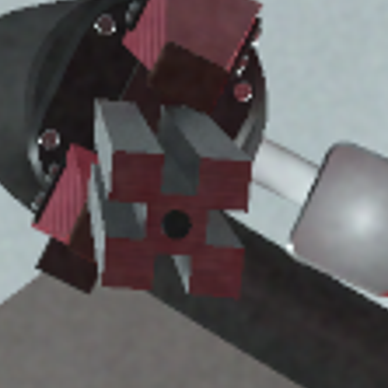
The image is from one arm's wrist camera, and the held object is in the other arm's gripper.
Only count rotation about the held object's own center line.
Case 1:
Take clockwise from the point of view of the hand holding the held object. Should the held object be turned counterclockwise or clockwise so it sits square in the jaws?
counterclockwise
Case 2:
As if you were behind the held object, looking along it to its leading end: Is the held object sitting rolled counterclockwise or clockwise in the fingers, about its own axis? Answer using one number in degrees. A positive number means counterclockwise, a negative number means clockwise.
-21
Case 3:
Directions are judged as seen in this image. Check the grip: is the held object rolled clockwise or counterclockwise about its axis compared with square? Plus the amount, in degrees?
counterclockwise, 21 degrees
